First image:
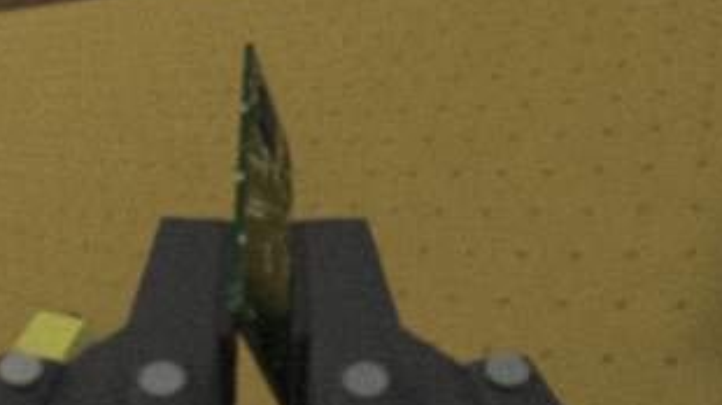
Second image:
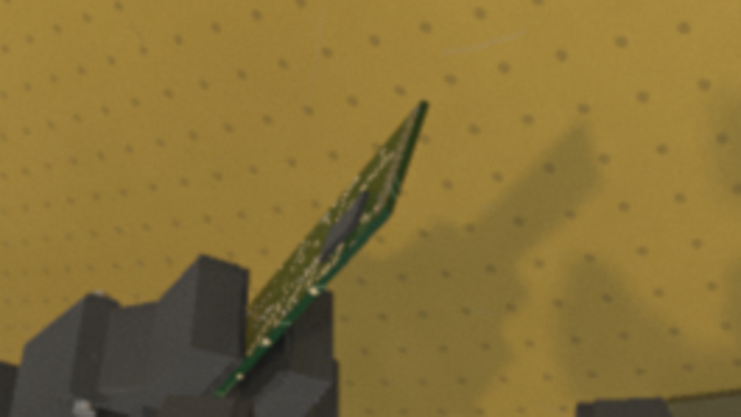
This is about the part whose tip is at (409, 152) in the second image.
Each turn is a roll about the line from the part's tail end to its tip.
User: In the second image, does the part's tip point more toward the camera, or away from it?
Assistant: toward
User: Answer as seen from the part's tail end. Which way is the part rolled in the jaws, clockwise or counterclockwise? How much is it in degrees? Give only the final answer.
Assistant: 17.4° counterclockwise
